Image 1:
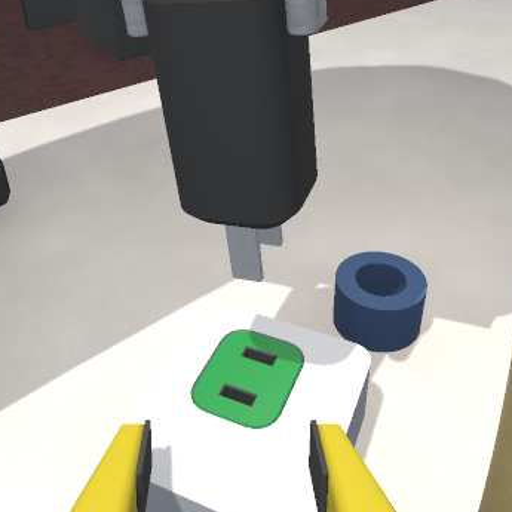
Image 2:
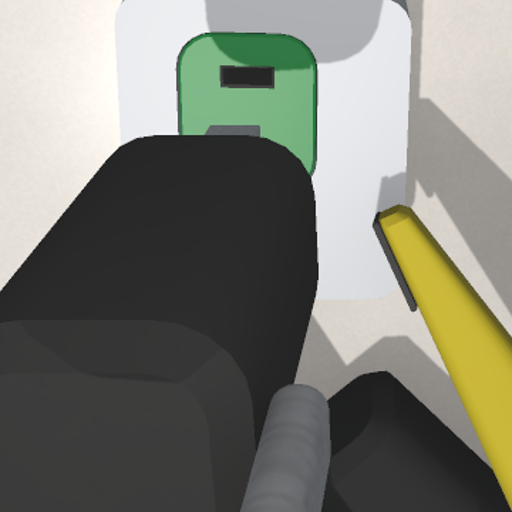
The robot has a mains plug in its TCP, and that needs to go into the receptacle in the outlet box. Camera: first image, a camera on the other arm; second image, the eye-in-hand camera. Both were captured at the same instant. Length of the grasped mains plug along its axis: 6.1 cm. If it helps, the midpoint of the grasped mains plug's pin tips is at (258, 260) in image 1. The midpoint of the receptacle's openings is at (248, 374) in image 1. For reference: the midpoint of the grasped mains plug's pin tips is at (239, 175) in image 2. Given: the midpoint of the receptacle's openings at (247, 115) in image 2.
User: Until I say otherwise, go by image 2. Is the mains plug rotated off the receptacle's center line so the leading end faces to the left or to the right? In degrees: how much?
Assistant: right, 5.4 deg
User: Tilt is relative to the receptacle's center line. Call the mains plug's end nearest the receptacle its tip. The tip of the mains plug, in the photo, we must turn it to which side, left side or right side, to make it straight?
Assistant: left
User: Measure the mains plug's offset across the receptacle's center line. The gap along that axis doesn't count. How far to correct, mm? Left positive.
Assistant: 0.8 mm
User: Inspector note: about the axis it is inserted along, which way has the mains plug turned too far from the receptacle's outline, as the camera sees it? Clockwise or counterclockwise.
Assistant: counterclockwise
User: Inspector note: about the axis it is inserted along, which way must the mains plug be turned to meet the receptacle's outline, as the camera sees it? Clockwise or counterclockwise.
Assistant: clockwise
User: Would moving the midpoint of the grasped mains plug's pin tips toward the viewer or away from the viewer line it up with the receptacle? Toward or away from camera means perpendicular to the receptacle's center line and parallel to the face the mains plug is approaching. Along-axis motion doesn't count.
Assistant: away
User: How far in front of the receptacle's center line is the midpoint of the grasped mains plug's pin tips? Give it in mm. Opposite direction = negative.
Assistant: +3.8
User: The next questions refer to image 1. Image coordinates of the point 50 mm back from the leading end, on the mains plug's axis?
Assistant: (229, 30)
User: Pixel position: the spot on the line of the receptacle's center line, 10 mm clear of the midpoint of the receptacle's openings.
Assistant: (247, 344)
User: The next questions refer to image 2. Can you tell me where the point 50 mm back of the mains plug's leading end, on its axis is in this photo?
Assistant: (131, 397)
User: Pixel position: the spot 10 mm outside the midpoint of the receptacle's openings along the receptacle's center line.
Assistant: (242, 138)
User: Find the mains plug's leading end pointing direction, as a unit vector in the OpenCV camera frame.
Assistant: [0.00, -0.33, 0.95]
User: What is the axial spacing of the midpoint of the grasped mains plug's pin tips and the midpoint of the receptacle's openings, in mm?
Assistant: 32.4 mm
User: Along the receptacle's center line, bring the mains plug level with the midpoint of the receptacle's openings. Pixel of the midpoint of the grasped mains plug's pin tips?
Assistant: (257, 94)
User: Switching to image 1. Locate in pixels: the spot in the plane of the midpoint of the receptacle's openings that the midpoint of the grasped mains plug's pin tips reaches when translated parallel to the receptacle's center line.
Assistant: (260, 366)
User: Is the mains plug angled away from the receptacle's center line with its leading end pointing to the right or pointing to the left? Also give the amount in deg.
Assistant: right, 5.0 deg
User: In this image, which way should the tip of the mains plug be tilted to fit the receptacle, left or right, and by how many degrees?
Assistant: Left, 5.0 degrees
